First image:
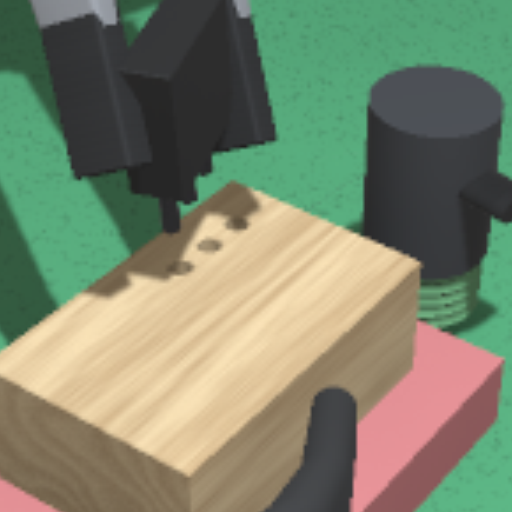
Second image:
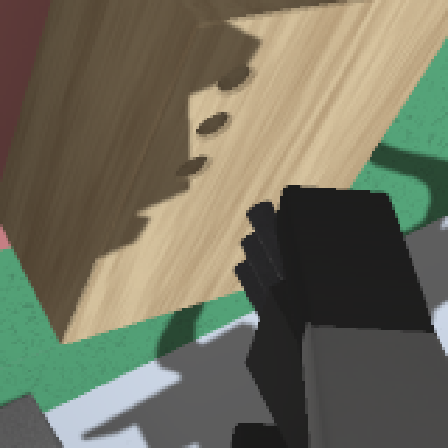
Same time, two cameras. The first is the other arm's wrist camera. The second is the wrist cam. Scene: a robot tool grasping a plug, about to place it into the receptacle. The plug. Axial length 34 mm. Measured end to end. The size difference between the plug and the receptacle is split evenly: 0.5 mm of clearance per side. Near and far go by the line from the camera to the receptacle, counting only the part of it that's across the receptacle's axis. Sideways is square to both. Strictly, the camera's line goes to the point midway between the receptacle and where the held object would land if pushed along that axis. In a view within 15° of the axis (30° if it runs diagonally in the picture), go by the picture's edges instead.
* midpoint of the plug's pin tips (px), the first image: (188, 198)
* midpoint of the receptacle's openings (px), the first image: (209, 243)
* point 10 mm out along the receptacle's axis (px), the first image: (207, 197)
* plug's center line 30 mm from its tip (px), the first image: (173, 50)
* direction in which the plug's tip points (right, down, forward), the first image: [-0.02, 0.73, 0.68]
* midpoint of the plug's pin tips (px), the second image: (251, 238)
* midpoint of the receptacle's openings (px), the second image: (213, 126)
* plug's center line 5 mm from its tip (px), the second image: (271, 274)
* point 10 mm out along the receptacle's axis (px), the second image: (255, 193)
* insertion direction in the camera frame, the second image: [-0.41, -0.82, 0.41]
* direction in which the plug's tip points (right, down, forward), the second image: [-0.40, -0.85, 0.34]
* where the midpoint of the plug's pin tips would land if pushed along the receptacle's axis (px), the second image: (200, 154)
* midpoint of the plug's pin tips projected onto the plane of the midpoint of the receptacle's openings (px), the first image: (190, 257)
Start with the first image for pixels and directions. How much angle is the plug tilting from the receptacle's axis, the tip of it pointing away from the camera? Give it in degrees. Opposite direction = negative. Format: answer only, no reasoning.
+4
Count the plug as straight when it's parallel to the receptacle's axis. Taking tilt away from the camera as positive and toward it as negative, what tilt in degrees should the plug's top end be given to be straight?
+4°
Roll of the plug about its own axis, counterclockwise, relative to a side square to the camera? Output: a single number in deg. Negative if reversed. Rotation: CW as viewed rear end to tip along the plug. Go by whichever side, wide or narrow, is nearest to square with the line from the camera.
-24
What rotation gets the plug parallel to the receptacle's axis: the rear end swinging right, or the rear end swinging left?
right
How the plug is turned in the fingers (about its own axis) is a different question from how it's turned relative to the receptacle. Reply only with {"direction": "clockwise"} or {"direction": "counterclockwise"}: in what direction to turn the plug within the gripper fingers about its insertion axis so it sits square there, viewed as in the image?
{"direction": "clockwise"}
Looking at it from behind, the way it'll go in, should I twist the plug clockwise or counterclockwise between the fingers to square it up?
clockwise
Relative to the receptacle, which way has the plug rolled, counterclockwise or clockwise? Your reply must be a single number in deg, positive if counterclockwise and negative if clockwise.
+19
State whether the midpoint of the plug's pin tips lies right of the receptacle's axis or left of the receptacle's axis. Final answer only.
left
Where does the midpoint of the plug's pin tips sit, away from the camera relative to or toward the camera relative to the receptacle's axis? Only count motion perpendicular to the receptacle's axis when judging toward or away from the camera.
toward
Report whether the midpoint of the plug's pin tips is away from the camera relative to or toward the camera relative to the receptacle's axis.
toward
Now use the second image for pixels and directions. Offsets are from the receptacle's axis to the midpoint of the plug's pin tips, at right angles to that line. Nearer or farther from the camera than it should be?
farther
